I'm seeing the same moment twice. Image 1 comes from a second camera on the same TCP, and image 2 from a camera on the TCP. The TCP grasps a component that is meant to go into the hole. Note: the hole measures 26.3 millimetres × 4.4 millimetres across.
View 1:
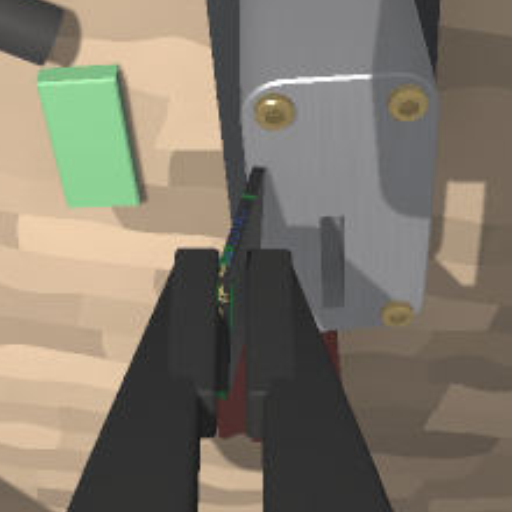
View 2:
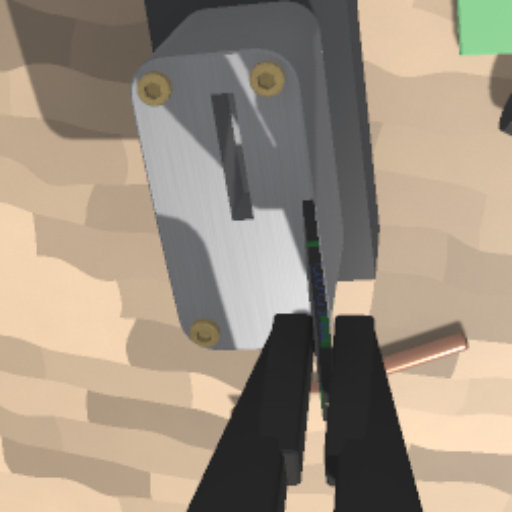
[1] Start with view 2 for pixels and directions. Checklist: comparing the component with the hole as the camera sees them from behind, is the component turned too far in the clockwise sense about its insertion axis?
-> Yes
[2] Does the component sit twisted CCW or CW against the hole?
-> It sits twisted 5.2° CW.
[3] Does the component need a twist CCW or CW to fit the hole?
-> It needs a 5.2° twist CCW.
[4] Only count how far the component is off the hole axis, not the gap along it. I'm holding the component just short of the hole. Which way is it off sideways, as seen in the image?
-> Right.
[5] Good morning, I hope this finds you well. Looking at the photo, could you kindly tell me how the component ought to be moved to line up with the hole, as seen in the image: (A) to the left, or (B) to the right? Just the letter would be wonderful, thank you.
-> A
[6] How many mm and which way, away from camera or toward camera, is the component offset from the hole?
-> 9.5 mm away from the camera.
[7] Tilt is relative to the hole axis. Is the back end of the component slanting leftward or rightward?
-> It slants rightward.
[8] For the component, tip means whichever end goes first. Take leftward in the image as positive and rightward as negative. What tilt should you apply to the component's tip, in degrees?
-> -15.3°
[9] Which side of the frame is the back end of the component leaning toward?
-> Right
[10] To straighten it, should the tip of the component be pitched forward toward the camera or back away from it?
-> The tip should be pitched back away from the camera.
